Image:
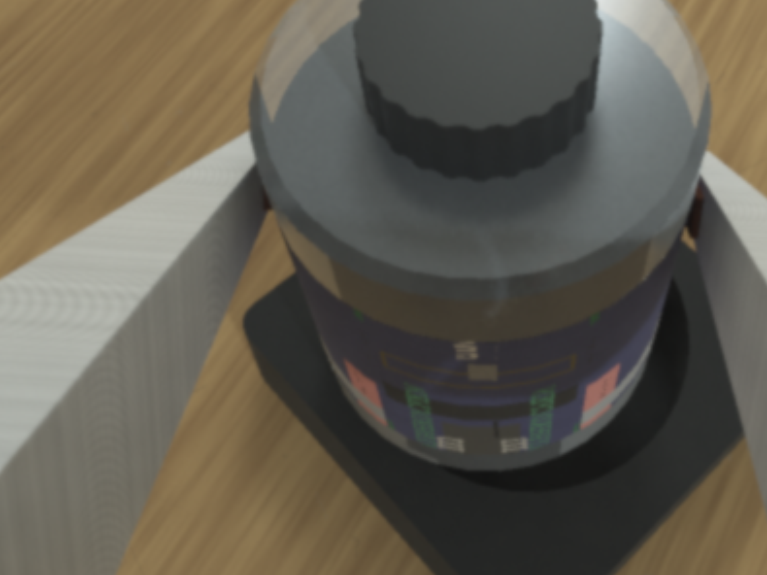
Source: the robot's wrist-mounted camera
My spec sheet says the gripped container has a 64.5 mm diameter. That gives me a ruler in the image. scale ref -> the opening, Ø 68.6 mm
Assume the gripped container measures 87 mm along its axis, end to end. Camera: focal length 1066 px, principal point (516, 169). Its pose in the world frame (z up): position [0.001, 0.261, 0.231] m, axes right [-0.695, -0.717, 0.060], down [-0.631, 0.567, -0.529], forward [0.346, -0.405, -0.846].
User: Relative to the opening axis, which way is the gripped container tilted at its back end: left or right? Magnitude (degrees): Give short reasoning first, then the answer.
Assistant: Bottom at (489, 311)
50 mm back along its center line: (484, 178)
If it were straight, that would be at (501, 180)
The difference has a component of 17.5 px left
At about 6.31 px/mm, that's 17.5 / 6.31 = 2.8 mm
Its back end leans asin(2.8 / 50) = 3° that way, so its bottom points right
So: 3° left
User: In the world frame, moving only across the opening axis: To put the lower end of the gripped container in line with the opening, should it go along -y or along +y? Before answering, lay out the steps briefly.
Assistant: Move right ≈ 7.9 mm, along [-0.77, -0.63, 0.00]
Move farther from the camera ≈ 3.2 mm, along [0.63, -0.77, 0.00]
y: 7.9 × -0.63 + 3.2 × -0.77 = -7.4 mm
So: -y
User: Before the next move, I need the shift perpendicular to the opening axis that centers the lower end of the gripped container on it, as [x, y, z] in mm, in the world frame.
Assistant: [-4.1, -7.5, 0.0]
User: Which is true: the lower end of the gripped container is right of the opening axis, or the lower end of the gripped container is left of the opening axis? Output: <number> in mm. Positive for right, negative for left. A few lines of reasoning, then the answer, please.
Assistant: Bottom at (489, 311), opening at (526, 326)
Gap along the axis ≈ 12.1 mm
Pushed straight in, it lands at (487, 335)
Its miss has a component of 37.9 px left
Scale that way ≈ 4.8 px/mm
Offset = 37.9 / 4.8 = 7.9 mm
So: -7.9
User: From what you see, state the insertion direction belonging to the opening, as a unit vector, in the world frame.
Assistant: [0.00, 0.00, -1.00]
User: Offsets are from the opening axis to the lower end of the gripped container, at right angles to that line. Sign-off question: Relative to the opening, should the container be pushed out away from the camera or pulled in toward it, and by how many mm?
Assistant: Out away from the camera, 3.2 mm
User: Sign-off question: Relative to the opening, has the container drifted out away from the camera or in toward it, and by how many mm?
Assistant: In toward the camera, 3.2 mm
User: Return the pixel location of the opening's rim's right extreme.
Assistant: (689, 348)
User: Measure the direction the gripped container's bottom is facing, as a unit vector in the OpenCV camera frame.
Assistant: [0.00, 0.54, 0.84]
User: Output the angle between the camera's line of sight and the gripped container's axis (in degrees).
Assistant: 25
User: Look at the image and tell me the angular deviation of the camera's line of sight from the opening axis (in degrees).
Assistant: 24
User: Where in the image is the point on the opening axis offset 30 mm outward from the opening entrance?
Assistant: (537, 261)
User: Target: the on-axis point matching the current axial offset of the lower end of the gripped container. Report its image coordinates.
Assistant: (530, 302)
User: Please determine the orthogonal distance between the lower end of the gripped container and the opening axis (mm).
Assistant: 8.5
